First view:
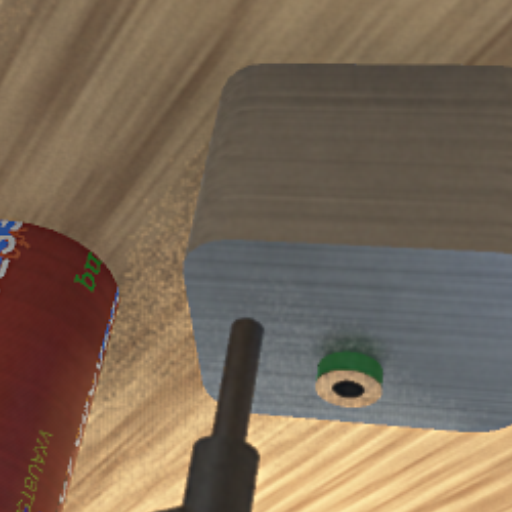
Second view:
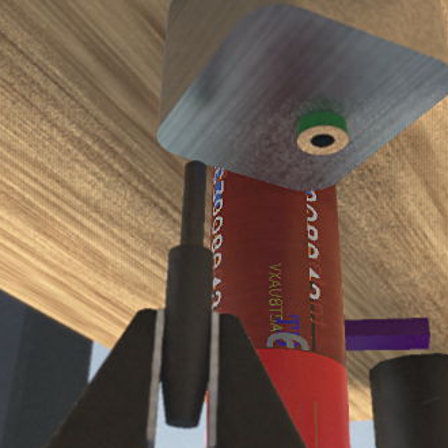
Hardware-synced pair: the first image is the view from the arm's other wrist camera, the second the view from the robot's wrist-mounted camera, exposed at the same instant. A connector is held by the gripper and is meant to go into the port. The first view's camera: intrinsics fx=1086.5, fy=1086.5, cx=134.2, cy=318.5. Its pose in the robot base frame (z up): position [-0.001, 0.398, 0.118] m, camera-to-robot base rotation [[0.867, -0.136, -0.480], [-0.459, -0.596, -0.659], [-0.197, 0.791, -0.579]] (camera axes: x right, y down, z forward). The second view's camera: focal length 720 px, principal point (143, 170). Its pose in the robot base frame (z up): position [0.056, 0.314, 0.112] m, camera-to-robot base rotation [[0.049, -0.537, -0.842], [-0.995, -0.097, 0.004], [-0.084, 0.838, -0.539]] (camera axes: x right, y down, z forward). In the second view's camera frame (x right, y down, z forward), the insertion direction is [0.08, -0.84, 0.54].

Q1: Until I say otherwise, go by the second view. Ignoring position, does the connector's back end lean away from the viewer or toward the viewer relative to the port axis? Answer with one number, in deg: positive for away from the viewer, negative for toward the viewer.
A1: 0

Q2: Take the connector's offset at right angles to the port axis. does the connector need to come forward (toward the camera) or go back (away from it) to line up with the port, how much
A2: forward, 0.6 mm

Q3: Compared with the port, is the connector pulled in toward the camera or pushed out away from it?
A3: Pushed out

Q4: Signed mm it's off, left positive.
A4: 22.4 mm

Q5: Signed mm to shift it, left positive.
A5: -22.4 mm
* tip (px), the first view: (248, 324)
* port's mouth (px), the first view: (348, 389)
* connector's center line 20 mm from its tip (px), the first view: (223, 468)
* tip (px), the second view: (196, 164)
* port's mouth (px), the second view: (322, 140)
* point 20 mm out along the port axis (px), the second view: (328, 240)
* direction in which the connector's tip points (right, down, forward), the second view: [0.08, -0.84, 0.54]
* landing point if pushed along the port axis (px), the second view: (197, 143)
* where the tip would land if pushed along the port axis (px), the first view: (253, 294)
